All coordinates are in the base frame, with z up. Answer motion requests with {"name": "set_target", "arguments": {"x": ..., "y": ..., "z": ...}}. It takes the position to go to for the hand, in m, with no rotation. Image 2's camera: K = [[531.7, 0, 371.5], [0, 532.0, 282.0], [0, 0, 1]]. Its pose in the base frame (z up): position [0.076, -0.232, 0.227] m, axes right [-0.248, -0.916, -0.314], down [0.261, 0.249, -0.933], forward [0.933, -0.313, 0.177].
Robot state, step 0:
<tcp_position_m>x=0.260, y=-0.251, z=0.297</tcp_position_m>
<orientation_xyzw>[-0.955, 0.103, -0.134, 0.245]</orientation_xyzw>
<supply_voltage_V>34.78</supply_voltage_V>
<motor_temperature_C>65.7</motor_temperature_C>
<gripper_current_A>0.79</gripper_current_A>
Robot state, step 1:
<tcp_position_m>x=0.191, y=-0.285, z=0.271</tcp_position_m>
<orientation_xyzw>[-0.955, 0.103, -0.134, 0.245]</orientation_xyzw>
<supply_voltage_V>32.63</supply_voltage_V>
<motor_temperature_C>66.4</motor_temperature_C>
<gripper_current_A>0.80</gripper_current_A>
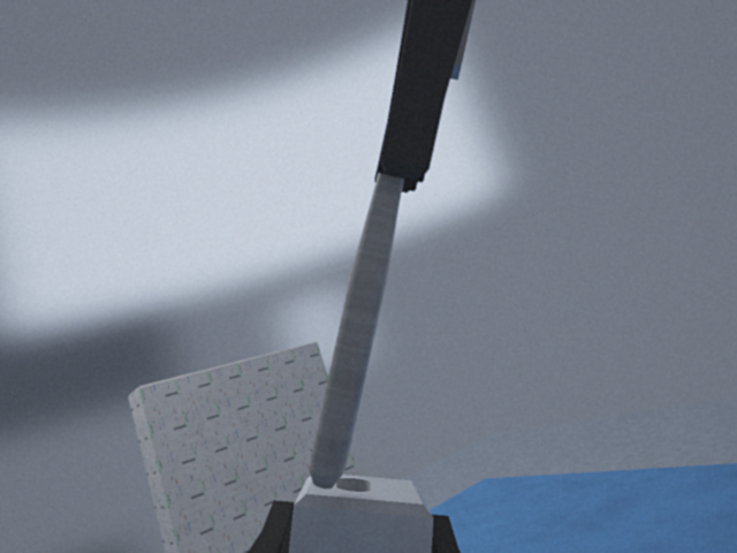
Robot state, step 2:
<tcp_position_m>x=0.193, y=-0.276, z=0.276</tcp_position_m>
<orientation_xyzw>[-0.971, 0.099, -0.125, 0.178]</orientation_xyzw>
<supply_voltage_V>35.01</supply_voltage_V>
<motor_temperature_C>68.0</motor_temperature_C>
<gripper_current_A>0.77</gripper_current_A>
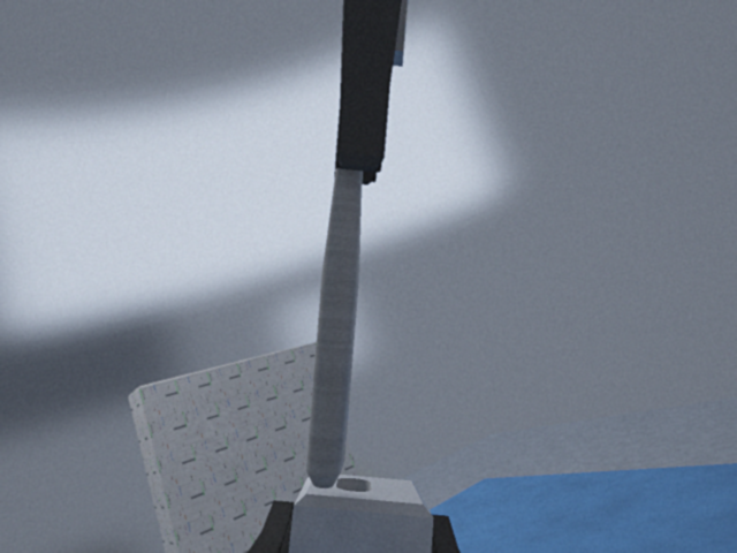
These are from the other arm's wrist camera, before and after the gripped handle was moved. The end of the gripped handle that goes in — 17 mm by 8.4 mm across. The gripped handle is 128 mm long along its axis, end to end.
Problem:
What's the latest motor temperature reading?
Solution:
68.0 C
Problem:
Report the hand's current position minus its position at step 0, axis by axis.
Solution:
x=-0.067, y=-0.025, z=-0.021
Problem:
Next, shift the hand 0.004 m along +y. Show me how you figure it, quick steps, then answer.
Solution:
Now at x=0.193, y=-0.276, z=0.276
Move by x=0.000, y=0.004, z=0.000
x: 0.193 + 0.000 = 0.193
y: -0.276 + 0.004 = -0.272
z: 0.276 + 0.000 = 0.276
Answer: {"name": "set_target", "arguments": {"x": 0.193, "y": -0.272, "z": 0.276}}
